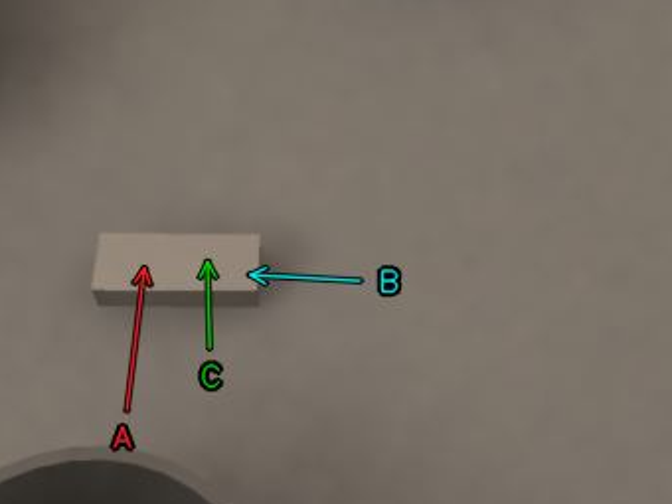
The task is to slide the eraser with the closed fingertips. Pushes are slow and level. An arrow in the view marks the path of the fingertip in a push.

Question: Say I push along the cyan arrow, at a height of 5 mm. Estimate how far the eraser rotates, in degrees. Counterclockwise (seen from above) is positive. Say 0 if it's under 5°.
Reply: 0
